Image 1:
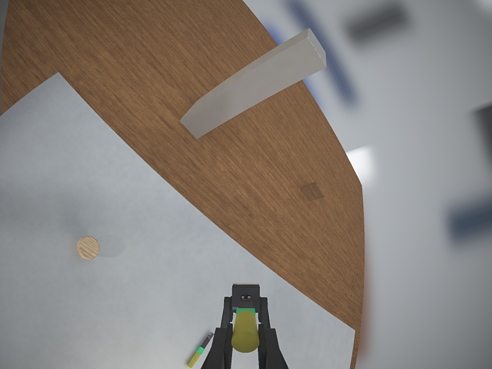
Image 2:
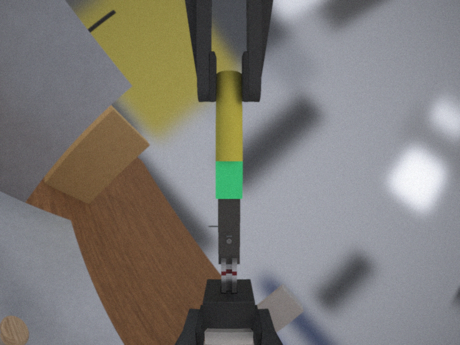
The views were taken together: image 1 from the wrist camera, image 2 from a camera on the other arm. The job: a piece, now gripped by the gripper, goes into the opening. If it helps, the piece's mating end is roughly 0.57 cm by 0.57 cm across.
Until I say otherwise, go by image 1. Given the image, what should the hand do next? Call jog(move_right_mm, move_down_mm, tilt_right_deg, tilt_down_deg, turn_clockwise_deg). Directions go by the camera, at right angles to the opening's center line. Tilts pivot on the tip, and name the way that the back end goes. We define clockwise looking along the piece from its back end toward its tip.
jog(-0.1, 0.0, 0, 0, 0)
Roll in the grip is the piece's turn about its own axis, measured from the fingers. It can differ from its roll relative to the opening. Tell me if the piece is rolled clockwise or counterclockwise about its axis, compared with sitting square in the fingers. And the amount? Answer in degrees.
Unclear from this view: probably between 5° clockwise and 25° counterclockwise. A closer look or another angle would help.
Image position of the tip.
[245, 300]
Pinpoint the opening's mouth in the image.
[245, 300]
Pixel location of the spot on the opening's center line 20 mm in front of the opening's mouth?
[245, 306]
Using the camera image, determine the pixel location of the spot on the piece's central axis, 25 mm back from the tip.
[245, 308]
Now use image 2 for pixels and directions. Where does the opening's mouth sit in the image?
[228, 289]
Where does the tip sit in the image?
[229, 289]
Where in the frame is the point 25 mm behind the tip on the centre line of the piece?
[229, 229]
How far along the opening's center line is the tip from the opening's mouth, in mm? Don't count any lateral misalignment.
0.2 mm
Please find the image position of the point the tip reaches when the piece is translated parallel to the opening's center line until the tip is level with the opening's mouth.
[229, 289]
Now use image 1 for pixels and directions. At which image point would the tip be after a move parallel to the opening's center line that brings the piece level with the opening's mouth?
[245, 300]
